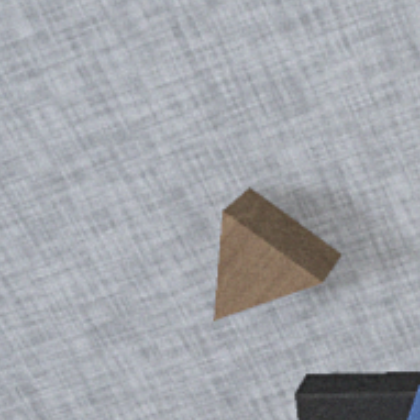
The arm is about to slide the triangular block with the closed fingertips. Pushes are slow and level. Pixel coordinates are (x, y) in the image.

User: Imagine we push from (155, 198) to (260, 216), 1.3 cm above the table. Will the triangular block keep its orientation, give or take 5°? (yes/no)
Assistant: no

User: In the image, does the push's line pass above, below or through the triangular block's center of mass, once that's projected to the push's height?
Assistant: Above it

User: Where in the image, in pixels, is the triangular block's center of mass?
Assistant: (265, 257)

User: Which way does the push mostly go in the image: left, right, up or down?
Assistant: right
